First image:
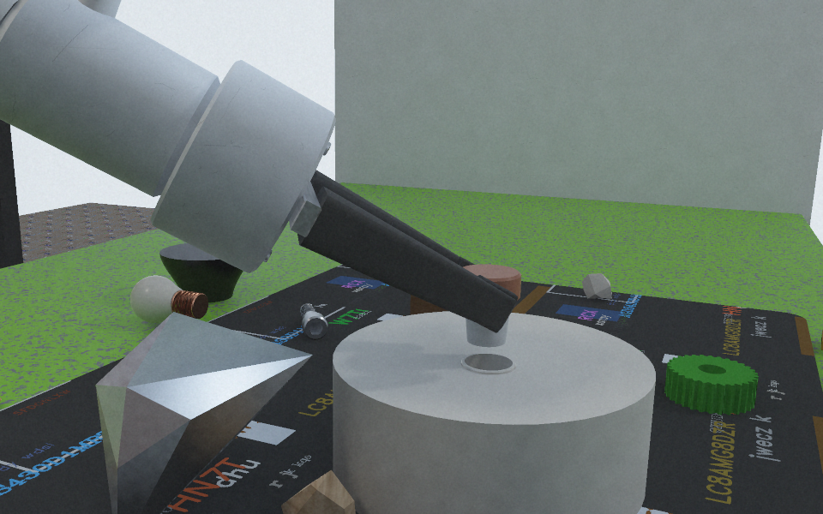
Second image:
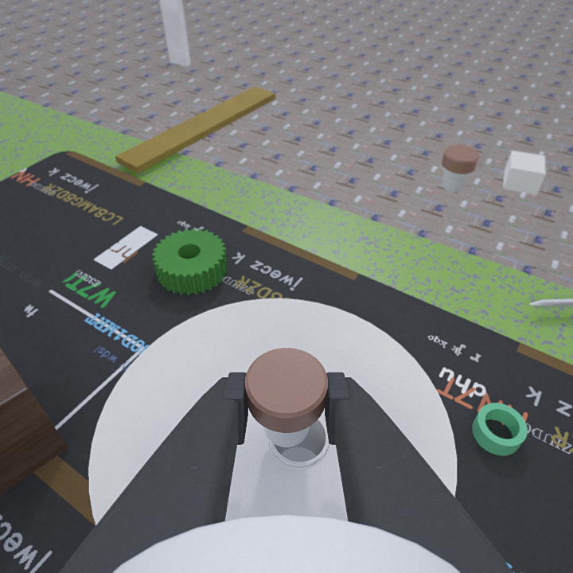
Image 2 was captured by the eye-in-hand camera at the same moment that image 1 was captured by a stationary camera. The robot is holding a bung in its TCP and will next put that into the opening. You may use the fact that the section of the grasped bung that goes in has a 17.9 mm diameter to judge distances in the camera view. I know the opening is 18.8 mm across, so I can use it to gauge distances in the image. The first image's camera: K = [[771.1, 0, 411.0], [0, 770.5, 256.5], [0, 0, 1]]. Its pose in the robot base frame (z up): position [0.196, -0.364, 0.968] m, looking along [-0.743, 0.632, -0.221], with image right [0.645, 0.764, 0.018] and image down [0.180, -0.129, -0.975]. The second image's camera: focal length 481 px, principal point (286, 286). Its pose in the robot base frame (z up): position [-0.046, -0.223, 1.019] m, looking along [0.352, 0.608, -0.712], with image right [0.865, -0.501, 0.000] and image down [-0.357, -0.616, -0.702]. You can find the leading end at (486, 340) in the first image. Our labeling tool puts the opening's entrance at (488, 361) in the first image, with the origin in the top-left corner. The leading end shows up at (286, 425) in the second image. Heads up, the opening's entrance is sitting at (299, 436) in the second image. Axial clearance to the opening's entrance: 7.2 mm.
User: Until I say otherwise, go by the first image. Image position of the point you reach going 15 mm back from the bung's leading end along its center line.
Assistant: (487, 304)
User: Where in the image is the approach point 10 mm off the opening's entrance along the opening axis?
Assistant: (489, 337)
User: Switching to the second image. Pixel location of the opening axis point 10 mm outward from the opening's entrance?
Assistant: (299, 421)
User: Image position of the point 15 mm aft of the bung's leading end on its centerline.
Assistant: (286, 402)
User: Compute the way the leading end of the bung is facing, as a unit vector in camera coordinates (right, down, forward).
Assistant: [0.00, 0.70, 0.71]
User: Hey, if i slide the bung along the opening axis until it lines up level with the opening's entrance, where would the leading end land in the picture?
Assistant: (286, 436)
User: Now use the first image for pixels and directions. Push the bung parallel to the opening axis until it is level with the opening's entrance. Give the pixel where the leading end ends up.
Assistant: (485, 357)
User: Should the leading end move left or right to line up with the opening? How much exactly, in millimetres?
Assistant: 1.2 mm right
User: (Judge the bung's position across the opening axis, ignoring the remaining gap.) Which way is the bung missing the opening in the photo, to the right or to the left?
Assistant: It's missing it to the left.
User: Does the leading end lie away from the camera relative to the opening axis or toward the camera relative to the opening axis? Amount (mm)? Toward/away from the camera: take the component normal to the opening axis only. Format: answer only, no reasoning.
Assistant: 4.4 mm away
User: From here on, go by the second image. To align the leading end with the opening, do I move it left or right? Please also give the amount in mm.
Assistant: 4.5 mm right
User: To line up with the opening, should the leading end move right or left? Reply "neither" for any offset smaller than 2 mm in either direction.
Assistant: Right
